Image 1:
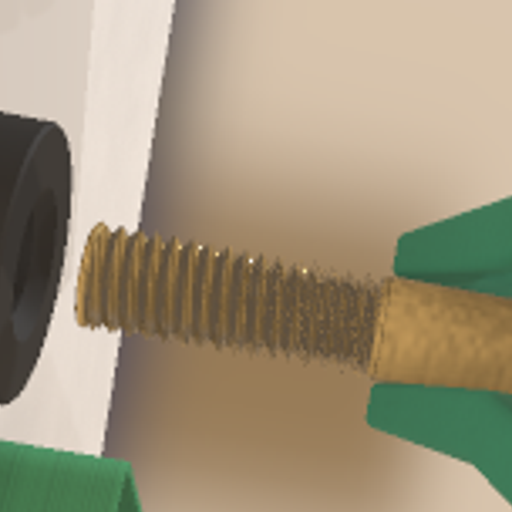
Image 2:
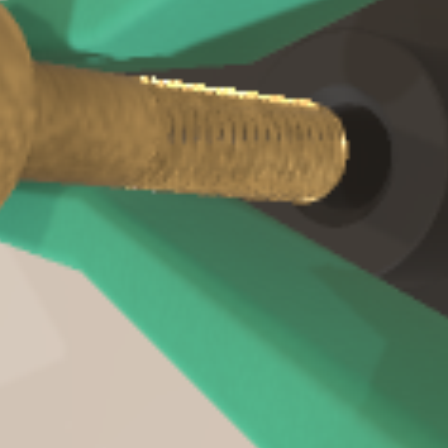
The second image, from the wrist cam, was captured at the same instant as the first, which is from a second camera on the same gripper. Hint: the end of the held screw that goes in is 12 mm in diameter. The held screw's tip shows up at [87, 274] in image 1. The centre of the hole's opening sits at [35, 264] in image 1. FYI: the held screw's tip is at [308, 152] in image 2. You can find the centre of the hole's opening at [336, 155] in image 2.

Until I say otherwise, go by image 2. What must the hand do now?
It's lined up and straight, so guide it straight in.

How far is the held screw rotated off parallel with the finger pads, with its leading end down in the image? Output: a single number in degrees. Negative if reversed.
0
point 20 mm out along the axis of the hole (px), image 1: [221, 298]
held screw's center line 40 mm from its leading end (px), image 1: [451, 340]
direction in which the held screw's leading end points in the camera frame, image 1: [-0.98, -0.18, -0.11]
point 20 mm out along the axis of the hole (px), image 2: [227, 143]
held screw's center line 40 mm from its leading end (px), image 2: [60, 124]
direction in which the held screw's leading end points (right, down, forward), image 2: [0.71, 0.08, 0.70]
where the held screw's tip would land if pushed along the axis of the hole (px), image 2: [337, 155]
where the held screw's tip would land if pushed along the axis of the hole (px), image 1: [35, 264]

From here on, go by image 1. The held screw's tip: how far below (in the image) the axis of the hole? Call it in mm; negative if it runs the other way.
0
